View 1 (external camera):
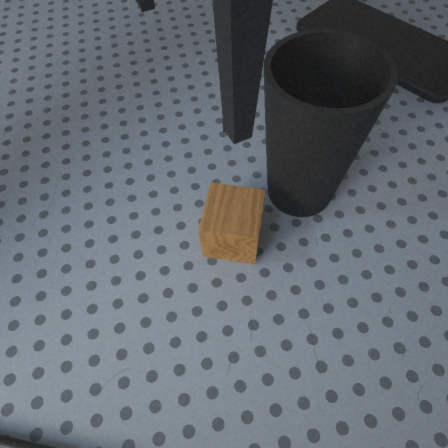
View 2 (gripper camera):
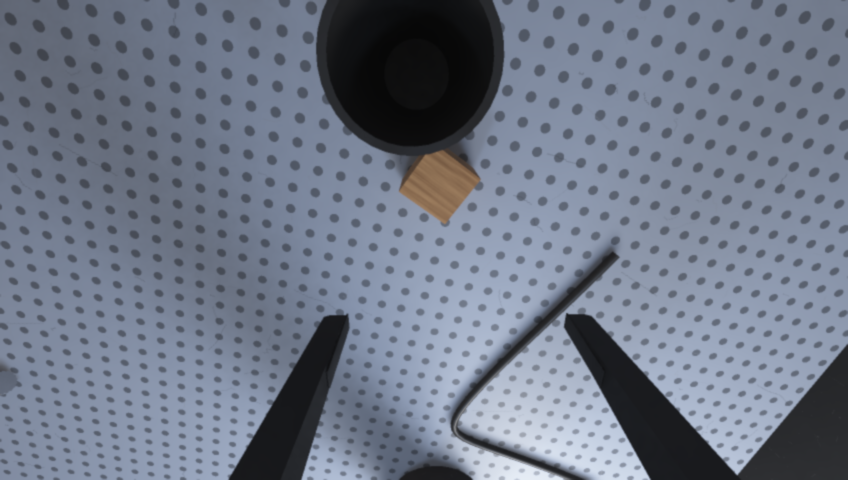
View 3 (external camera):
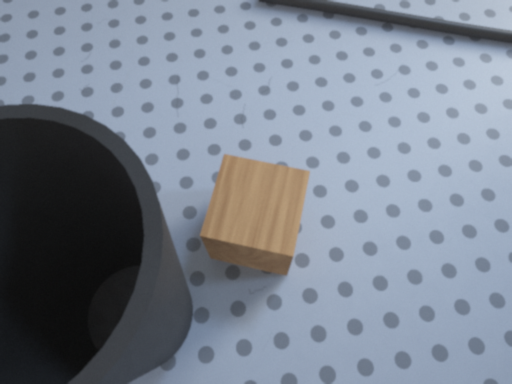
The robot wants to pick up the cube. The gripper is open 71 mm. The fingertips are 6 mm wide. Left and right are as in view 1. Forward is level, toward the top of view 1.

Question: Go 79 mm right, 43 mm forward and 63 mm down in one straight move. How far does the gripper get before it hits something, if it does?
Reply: About 70 mm
